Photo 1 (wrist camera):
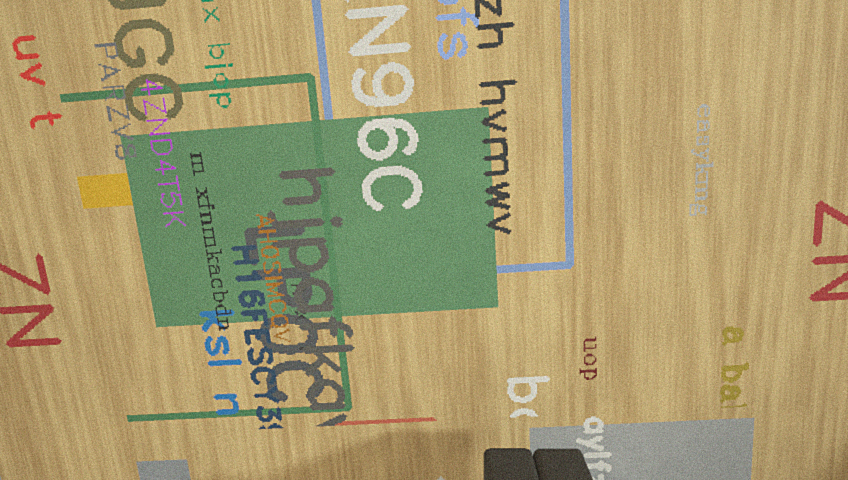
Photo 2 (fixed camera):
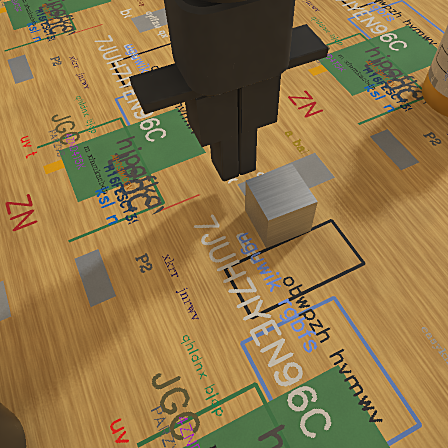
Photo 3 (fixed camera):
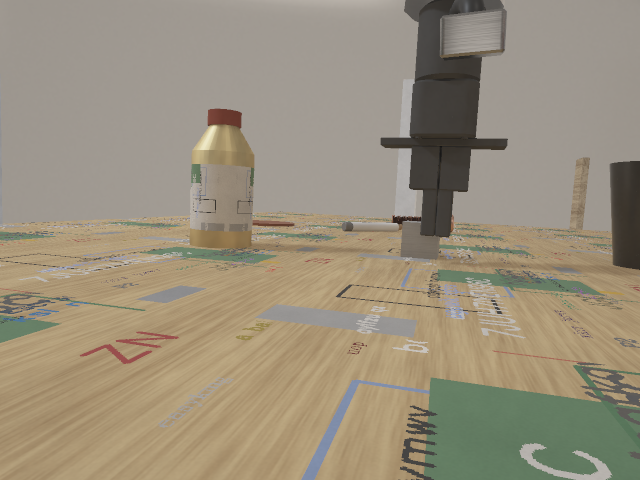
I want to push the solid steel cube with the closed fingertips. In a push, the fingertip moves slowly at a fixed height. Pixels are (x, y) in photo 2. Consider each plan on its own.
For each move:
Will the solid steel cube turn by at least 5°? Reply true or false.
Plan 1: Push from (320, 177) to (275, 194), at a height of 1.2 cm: true
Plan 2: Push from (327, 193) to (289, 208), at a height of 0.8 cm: false
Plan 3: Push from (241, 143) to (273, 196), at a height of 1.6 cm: false
